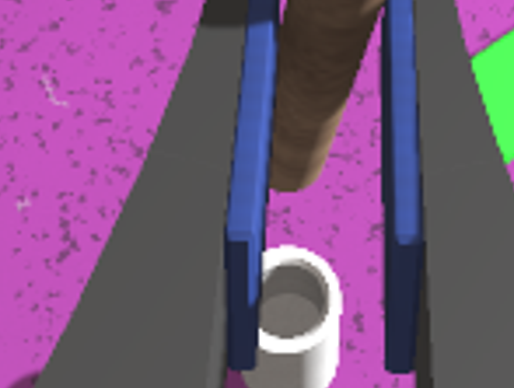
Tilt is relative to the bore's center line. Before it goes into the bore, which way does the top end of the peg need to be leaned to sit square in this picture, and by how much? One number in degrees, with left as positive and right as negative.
8°

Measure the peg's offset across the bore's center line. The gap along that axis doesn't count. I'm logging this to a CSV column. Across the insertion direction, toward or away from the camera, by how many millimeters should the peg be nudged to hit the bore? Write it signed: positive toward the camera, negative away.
4.4

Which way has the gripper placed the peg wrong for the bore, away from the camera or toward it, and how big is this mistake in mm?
Away from the camera, 4.4 mm.
